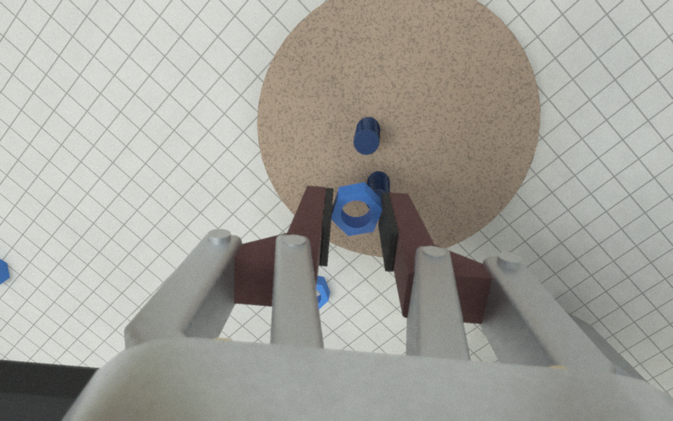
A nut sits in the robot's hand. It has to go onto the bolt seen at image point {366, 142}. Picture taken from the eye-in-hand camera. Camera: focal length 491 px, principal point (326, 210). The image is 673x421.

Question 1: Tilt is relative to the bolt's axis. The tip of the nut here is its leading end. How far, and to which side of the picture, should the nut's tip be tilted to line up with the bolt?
4° to the right

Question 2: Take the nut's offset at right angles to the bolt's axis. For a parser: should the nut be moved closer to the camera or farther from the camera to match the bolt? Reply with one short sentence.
It should be moved closer to the camera.

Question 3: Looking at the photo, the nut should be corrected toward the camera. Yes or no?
Yes

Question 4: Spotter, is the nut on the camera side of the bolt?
No
